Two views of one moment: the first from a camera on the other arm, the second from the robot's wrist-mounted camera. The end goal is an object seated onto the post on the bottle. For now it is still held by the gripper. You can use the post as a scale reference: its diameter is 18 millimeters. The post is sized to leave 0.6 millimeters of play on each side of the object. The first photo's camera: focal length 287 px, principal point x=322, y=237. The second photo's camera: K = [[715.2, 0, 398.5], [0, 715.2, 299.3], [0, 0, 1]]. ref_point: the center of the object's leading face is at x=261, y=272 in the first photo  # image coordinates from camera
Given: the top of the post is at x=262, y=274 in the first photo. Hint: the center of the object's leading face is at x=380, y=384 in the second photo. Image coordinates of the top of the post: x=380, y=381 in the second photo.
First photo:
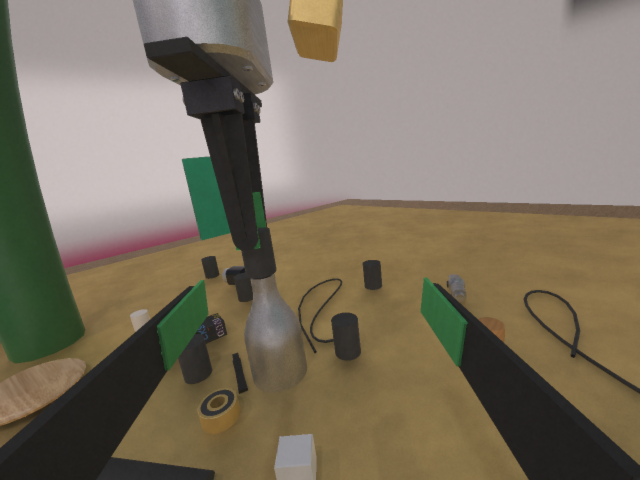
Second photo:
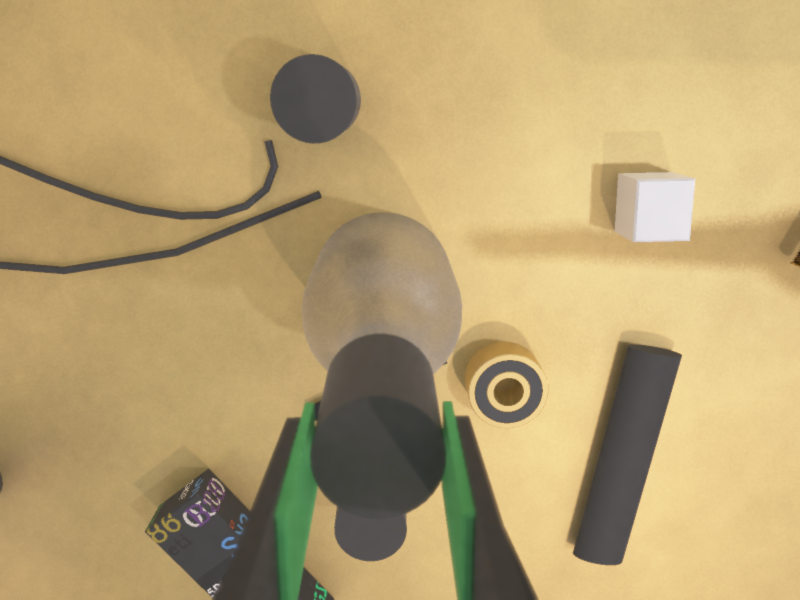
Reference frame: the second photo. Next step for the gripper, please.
It's lined up and straight, so push it straight on.
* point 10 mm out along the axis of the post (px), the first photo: x=259, y=261
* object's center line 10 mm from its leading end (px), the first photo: x=259, y=260
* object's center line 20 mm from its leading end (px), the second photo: x=379, y=427
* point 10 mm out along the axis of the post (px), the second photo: x=379, y=400
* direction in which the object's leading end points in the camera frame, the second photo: [-0.01, -0.27, 0.96]
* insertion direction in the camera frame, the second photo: [-0.01, -0.27, 0.96]
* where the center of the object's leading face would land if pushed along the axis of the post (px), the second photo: x=380, y=382
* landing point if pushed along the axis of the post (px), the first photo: x=261, y=274
